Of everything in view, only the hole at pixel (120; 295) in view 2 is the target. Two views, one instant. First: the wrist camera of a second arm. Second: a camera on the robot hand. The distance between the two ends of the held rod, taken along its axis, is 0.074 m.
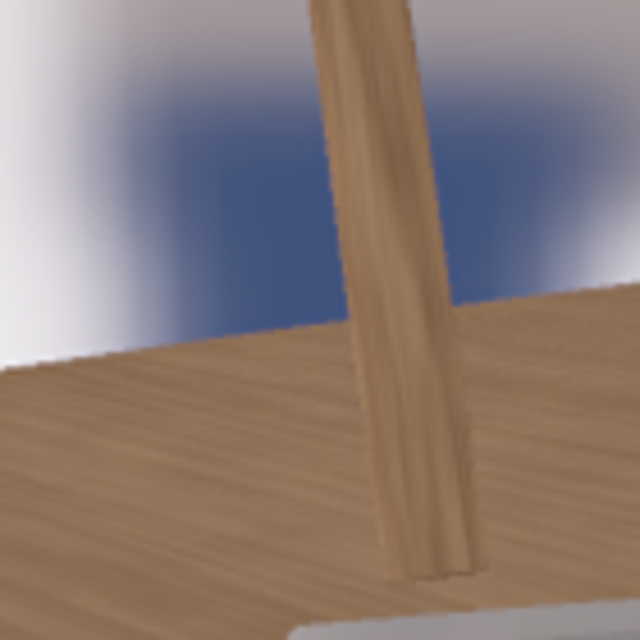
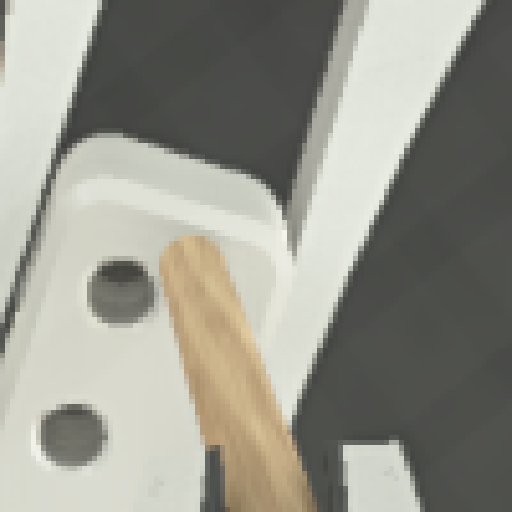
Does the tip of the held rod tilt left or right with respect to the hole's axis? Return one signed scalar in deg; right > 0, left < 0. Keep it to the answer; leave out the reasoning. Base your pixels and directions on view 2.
-4

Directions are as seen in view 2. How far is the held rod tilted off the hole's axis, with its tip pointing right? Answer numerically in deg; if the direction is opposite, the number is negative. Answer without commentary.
-4

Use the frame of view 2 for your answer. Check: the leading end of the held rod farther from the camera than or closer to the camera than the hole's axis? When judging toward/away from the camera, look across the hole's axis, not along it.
Closer

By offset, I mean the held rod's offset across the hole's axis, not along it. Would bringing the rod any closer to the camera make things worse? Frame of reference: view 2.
Yes
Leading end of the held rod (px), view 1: [437, 577]
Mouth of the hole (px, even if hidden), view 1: [527, 611]
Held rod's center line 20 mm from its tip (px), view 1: [398, 293]
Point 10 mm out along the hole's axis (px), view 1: [516, 472]
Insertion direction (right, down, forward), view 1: [0.08, 0.98, -0.16]
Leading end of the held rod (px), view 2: [191, 266]
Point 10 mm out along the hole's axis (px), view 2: [119, 325]
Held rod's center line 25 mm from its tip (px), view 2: [216, 344]
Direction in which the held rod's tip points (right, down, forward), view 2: [-0.15, -0.24, 0.96]
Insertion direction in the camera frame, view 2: [-0.08, -0.24, 0.97]
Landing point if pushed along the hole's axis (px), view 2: [191, 259]
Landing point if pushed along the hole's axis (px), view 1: [440, 615]

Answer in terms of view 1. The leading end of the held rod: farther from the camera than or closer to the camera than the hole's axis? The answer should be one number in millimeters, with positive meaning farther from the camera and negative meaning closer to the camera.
-6.2

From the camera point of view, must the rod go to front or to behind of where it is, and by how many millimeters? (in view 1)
To behind, 6.2 mm
